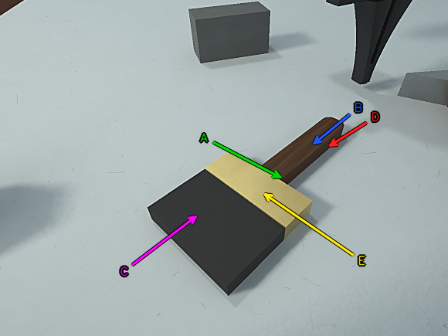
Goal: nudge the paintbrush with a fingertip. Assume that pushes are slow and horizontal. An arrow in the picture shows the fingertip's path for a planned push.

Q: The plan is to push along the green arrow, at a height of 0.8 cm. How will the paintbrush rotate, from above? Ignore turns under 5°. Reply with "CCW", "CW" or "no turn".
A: CW
